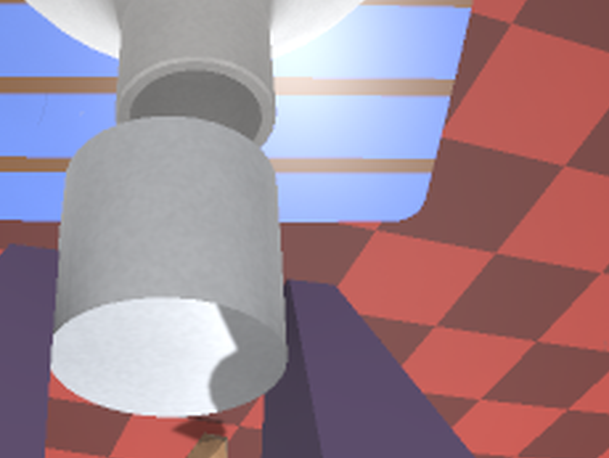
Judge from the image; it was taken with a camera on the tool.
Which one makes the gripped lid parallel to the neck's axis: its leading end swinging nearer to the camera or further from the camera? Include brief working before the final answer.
Leading end at (171, 186)
20 mm back along its center line: (167, 351)
If it were straight, that would be at (168, 347)
The difference has a component of 4.4 px further from the camera
At about 5.75 px/mm, that's 4.4 / 5.75 = 0.8 mm
Its rear end leans asin(0.8 / 20) = 2° that way, so its leading end points nearer to the camera
Answer: further
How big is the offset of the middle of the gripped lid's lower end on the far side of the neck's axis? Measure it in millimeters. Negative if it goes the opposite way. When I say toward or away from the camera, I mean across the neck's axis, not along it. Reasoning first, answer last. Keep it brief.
Leading end at (171, 186), neck at (195, 119)
Gap along the axis ≈ 6.6 mm
Pushed straight on, it lands at (171, 141)
Its miss has a component of 22.3 px further from the camera
Scale that way ≈ 6.49 px/mm
Offset = 22.3 / 6.49 = 3.4 mm
Answer: +3.4
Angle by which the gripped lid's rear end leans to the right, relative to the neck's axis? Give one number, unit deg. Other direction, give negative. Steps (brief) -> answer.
Leading end at (171, 186)
20 mm back along its center line: (167, 351)
If it were straight, that would be at (168, 347)
The difference has a component of 1.2 px to the left
At about 10.72 px/mm, that's 1.2 / 10.72 = 0.1 mm
Its rear end leans asin(0.1 / 20) = 0° that way
Answer: 0
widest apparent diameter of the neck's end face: 161 px
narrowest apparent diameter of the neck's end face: 114 px
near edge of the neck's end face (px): (196, 58)
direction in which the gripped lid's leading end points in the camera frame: [0.00, -0.74, 0.67]
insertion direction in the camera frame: [-0.01, -0.71, 0.70]
